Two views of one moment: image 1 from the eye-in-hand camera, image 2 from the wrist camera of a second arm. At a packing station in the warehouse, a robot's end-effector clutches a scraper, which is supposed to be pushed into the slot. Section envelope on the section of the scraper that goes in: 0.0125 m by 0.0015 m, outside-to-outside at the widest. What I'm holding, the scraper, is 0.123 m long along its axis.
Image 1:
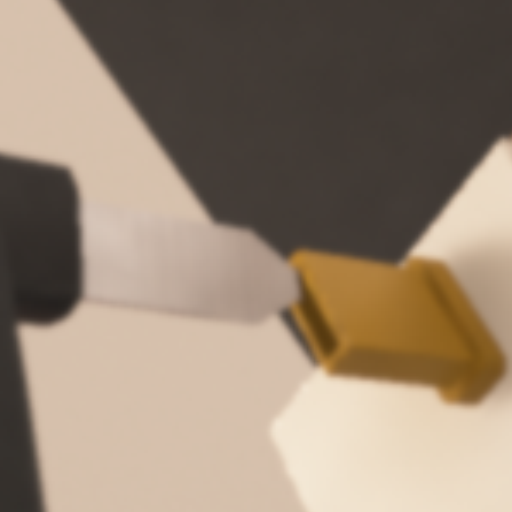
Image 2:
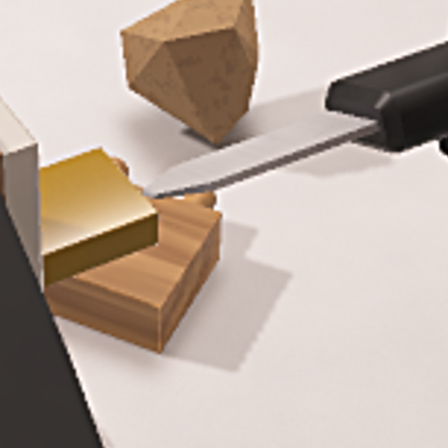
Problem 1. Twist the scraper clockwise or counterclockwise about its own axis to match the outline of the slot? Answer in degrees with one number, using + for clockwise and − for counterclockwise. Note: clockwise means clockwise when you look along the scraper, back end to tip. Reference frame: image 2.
-26

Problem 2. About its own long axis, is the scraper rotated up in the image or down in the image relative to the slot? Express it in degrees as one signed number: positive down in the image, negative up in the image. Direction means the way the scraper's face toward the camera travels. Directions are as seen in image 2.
-26

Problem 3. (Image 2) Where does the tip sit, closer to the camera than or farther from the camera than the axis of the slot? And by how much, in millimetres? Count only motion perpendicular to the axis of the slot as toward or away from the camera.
3 mm farther

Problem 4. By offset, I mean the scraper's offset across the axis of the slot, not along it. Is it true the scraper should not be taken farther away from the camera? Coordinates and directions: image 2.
Yes
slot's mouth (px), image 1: (310, 311)
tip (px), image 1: (296, 285)
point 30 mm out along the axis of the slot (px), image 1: (135, 286)
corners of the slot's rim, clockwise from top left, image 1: (295, 262), (340, 344), (326, 361), (283, 279)
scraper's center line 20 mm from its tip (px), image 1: (181, 266)
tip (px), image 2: (147, 194)
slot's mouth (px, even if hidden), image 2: (130, 193)
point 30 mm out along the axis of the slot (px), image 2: (298, 131)
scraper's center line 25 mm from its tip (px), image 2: (285, 145)
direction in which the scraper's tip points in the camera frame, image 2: [-0.91, 0.28, -0.32]
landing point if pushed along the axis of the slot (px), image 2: (125, 203)
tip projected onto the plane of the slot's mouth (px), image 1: (317, 288)

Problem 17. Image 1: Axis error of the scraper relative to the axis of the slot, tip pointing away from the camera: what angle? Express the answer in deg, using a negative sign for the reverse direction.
0
